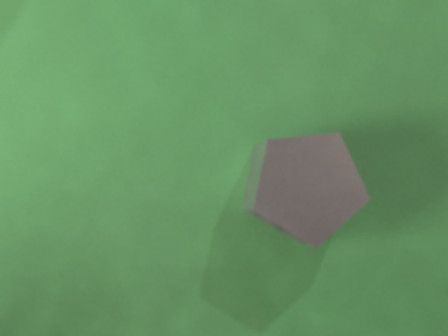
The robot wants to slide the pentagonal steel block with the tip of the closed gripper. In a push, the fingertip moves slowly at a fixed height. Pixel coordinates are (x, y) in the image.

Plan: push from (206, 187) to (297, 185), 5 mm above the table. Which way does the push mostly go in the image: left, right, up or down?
right

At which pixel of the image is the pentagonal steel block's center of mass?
(300, 186)

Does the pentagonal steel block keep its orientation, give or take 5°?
Yes.
